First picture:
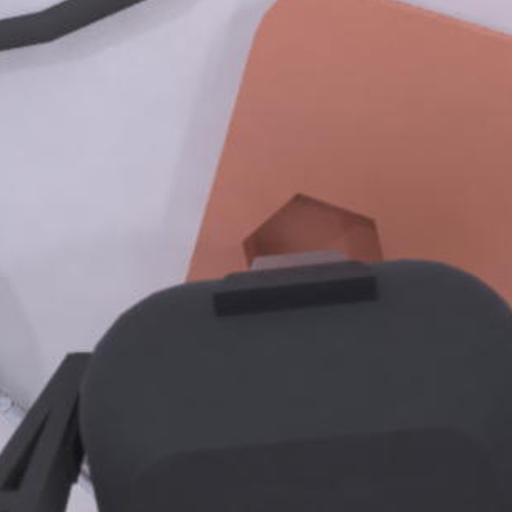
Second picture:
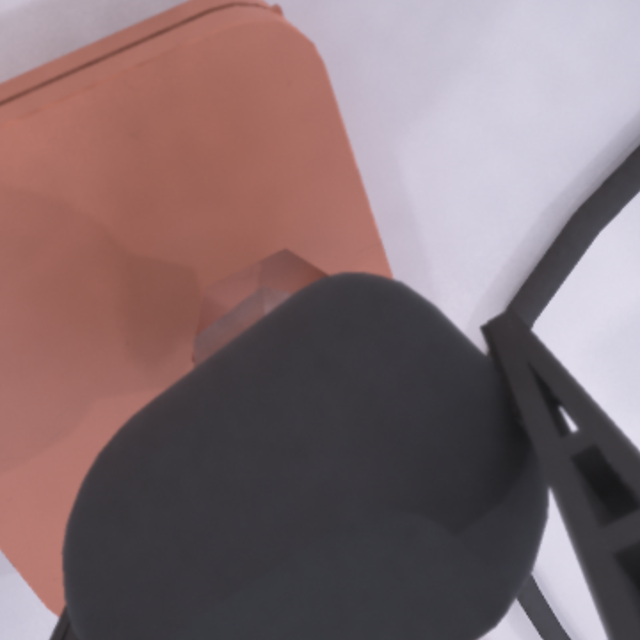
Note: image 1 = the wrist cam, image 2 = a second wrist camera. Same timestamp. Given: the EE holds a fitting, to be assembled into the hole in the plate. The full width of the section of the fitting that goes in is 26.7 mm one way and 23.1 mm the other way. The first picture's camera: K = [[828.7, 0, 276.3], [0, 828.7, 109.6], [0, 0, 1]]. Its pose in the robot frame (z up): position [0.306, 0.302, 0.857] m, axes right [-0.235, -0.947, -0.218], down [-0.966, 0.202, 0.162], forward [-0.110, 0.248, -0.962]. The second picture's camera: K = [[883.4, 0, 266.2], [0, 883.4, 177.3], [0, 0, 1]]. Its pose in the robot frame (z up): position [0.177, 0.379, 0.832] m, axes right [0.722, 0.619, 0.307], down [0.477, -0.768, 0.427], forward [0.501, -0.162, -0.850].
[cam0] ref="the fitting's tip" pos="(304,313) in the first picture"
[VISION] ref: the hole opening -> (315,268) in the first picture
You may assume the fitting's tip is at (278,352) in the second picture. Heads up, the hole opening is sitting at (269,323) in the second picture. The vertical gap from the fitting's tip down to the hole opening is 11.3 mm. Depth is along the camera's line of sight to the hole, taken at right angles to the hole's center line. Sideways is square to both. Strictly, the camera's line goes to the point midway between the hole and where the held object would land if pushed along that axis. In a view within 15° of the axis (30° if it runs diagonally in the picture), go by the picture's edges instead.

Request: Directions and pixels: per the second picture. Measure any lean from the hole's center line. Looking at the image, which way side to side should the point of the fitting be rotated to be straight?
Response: Left
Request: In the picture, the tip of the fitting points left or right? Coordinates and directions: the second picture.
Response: right
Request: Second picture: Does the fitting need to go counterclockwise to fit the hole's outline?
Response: No
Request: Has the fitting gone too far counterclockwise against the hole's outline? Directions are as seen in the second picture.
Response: Yes
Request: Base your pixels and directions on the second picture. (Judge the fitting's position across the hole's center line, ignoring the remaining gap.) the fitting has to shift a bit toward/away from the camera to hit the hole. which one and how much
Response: away, 3.5 mm
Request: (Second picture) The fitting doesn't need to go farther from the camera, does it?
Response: Yes, it does.
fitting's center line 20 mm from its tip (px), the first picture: (309,386)
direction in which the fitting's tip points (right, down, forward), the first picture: [0.00, -0.28, 0.96]
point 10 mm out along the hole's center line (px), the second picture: (289,359)
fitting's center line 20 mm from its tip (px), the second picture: (291,452)
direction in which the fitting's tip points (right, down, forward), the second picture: [-0.07, -0.48, 0.88]
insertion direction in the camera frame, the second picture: [-0.31, -0.43, 0.85]
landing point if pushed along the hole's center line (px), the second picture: (256,311)
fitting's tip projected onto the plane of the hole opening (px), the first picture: (316,288)
